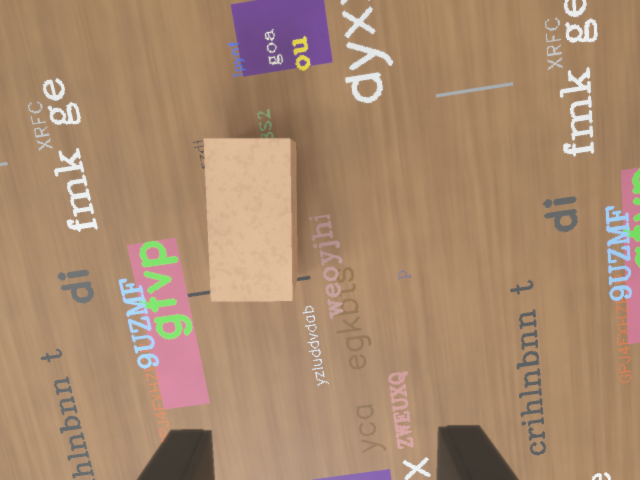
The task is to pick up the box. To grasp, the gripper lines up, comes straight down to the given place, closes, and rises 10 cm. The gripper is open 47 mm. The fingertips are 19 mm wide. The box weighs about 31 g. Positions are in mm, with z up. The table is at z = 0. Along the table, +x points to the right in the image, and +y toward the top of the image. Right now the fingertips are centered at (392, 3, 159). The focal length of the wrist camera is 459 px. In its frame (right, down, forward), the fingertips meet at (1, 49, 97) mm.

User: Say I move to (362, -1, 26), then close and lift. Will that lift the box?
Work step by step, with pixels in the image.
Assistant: Open fingertips: (216, 302) and (310, 300)
Their height above the table: 26 mm
Way in: clear.
The fingers overlap it by 21 mm from their tips.
Width at the pads: 36 mm
Once gripped, the pads press on it head-on.
Weight: about 31 g
Center of mass: (256, 216), 36 mm horizontally from the middle of where it's gripped
The pads can hold that.
Answer: Yes

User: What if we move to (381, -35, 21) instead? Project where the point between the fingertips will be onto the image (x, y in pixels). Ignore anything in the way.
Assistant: (303, 362)

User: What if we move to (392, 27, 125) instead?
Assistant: (324, 310)

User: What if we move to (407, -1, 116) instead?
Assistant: (373, 390)
